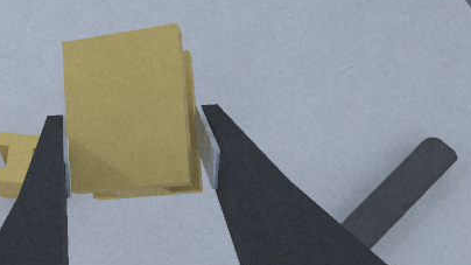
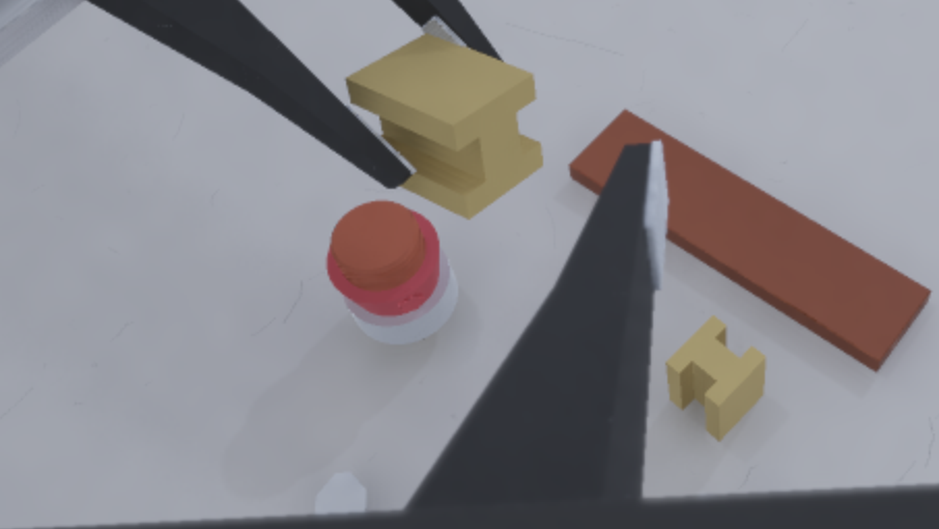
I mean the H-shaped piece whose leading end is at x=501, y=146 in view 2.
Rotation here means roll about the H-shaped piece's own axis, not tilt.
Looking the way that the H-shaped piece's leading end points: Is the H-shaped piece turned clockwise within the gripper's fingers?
No
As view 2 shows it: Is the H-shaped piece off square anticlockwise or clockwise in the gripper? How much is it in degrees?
Clockwise, 16 degrees
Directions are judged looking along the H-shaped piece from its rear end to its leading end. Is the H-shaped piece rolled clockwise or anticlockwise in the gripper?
Anticlockwise
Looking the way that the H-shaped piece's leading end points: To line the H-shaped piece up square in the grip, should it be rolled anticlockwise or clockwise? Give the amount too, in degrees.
Clockwise, 16 degrees
